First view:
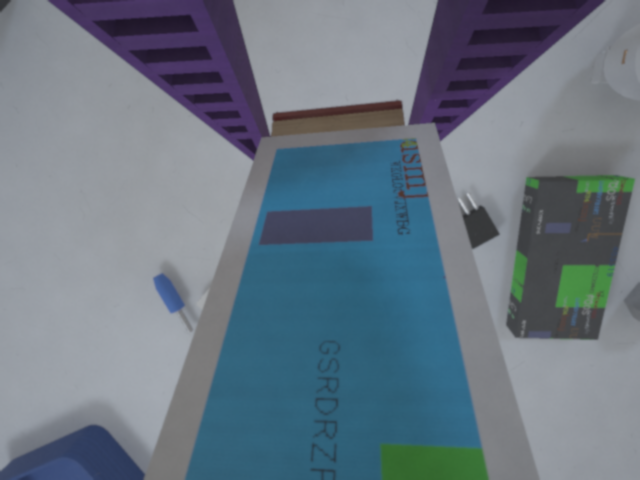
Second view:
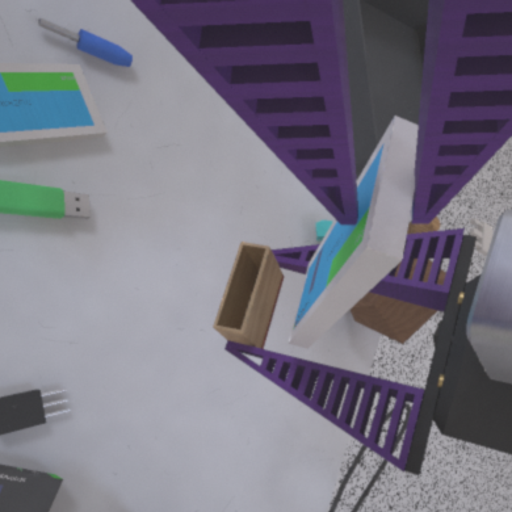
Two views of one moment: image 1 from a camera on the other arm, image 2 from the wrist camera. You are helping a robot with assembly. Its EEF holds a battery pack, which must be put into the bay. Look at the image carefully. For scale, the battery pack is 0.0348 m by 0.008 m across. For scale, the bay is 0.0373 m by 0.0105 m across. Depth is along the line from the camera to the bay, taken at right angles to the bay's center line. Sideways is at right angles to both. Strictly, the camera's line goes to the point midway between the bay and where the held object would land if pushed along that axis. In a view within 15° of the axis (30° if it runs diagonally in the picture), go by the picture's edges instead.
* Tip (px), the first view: [346, 147]
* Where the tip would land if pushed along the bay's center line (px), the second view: [308, 307]

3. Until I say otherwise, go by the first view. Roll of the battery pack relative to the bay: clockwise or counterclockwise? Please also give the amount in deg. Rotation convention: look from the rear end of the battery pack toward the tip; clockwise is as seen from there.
Counterclockwise, 1°
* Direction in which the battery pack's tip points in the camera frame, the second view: [-0.30, 0.27, 0.91]

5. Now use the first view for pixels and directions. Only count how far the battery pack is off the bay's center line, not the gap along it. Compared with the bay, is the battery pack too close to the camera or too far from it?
Too close

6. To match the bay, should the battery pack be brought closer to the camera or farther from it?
Farther
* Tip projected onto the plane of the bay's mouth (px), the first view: [346, 139]

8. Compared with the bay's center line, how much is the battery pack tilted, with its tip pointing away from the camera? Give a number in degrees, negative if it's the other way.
21

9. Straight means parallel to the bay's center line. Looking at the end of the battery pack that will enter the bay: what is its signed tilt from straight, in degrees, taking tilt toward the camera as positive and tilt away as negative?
-21°
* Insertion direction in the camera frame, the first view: [0.00, -0.93, 0.37]
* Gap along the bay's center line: 1.9 mm

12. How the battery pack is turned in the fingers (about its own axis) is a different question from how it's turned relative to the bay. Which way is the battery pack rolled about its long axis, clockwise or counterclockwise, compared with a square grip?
Clockwise
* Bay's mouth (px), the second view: [242, 285]
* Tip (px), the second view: [308, 305]
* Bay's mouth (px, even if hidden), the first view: [339, 205]
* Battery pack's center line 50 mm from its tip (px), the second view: [342, 258]
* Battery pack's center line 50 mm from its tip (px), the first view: [337, 391]

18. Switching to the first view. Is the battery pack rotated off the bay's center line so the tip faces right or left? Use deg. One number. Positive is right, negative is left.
3

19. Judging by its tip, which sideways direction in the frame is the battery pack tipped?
Right
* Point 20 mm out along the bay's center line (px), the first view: [341, 271]
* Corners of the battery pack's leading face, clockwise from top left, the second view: [308, 264], [326, 270], [307, 349], [287, 343]

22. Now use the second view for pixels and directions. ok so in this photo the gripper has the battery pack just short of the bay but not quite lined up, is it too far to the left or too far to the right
too far to the right

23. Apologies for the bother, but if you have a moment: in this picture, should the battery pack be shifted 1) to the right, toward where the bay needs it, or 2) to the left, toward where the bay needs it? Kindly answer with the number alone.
2
